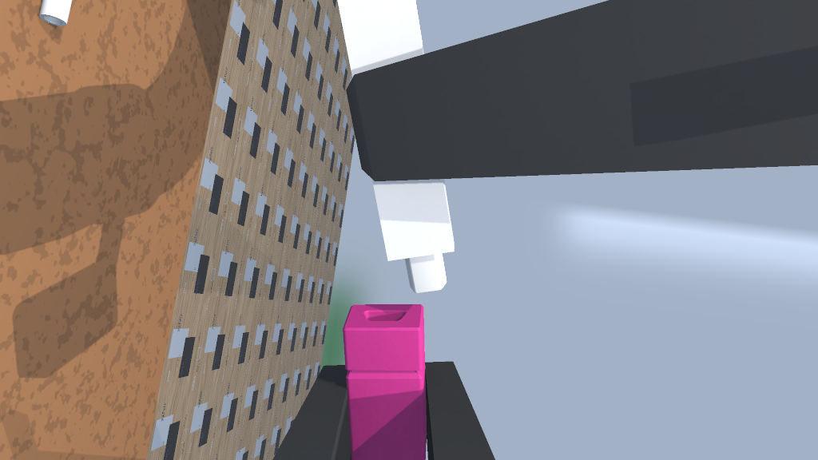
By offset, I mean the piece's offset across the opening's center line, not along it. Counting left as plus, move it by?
8 mm

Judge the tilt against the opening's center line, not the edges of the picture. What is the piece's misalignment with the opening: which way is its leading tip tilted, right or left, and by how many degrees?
Right, 8 degrees

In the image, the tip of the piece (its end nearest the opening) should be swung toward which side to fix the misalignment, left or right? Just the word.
left

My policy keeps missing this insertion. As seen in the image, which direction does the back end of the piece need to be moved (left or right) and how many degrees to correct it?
Right, 8 degrees

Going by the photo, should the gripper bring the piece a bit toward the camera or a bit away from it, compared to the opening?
A bit away from the camera, 2 mm.

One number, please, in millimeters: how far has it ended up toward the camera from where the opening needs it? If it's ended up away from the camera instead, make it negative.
+2 mm

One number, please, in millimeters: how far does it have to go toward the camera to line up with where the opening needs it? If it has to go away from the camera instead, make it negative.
-2 mm
